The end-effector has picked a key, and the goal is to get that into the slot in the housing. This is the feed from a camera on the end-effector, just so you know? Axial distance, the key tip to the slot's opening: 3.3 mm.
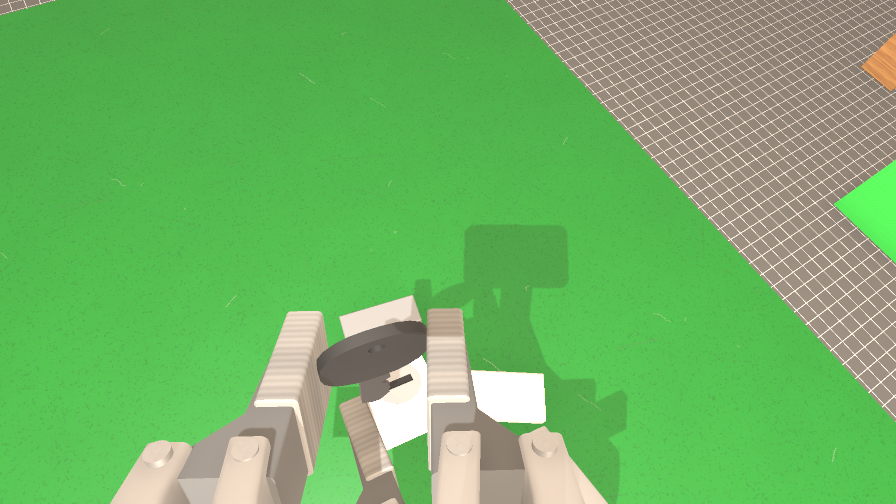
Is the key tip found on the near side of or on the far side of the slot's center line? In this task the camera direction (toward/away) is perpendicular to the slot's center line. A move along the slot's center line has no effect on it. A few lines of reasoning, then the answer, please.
Leading end at (375, 397), slot at (398, 382)
Gap along the axis ≈ 3.3 mm
Pushed straight in, it lands at (376, 402)
Its miss has a component of 15.7 px to the near side
Scale that way ≈ 2.9 px/mm
Offset = 15.7 / 2.9 = 5.4 mm
=> near side
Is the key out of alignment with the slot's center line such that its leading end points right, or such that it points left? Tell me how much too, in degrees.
3 deg left
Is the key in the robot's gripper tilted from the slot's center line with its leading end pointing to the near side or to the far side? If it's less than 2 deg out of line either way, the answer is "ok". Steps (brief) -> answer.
Leading end at (375, 397)
50 mm back along its center line: (374, 339)
If it were straight, that would be at (354, 297)
The difference has a component of 40.8 px to the near side
At about 3.57 px/mm, that's 40.8 / 3.57 = 11.4 mm
Its tail end leans asin(11.4 / 50) = 13° that way, so its leading end points to the far side
=> far side
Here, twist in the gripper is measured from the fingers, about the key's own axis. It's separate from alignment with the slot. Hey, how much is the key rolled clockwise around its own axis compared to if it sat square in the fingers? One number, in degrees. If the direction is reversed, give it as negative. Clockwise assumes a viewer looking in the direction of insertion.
-20
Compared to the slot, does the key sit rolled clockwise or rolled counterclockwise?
clockwise
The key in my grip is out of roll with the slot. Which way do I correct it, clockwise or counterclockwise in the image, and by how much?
Counterclockwise, by 4°.
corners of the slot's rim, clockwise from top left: (383, 384), (410, 373), (413, 380), (386, 391)
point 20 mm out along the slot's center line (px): (394, 348)
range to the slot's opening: 17.0 cm
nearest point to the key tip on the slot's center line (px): (397, 377)
